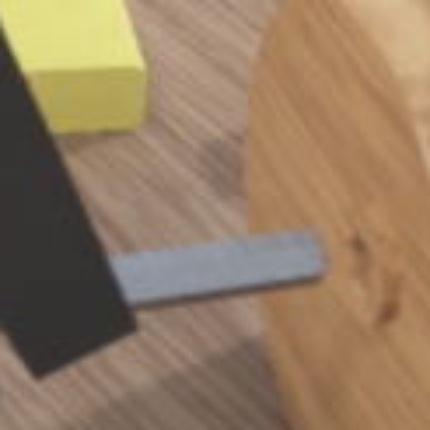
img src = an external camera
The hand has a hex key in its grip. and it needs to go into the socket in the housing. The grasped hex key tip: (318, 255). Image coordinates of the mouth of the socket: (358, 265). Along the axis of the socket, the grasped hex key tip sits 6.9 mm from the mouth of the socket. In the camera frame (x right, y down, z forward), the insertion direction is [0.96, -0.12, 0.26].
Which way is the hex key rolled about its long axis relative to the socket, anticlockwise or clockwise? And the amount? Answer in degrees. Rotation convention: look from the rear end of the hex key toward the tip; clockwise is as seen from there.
Unclear from this view: probably between 22 degrees clockwise and 7 degrees anticlockwise. I'd look again from closer, or from another side.
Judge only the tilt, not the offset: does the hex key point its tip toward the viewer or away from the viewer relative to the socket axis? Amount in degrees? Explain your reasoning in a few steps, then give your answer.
If it were straight, the hex key would be seen about 71° from end-on
It's seen about 71° from end-on
Its rear end leans 71 - 71 = 0°
Final answer: 0 degrees
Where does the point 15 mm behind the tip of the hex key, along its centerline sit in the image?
(224, 270)
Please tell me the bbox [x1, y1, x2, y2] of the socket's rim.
[348, 237, 369, 293]
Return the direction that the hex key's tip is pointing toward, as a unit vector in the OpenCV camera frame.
[0.96, -0.12, 0.26]
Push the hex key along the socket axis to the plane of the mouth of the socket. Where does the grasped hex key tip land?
(360, 249)
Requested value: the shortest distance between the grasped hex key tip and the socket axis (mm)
3.1
